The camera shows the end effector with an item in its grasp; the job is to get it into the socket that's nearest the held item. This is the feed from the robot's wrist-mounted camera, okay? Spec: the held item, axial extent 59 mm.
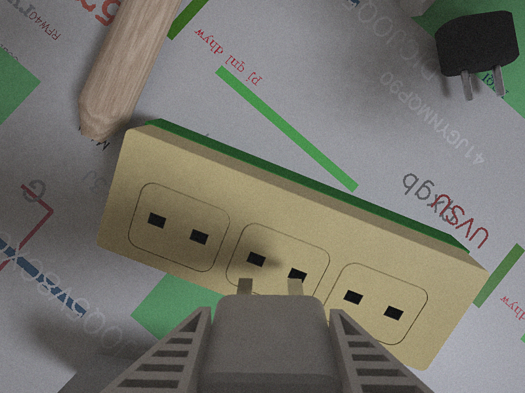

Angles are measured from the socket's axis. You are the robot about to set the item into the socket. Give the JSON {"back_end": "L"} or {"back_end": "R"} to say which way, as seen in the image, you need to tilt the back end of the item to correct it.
{"back_end": "L"}
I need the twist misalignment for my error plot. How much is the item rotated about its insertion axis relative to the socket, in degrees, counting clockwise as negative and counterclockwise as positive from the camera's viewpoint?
21°
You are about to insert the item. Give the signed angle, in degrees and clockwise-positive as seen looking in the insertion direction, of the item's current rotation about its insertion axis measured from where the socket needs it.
-21°
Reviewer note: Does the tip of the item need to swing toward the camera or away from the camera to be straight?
The tip needs to swing 2° away from the camera.
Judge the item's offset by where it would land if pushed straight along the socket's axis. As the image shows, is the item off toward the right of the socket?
No
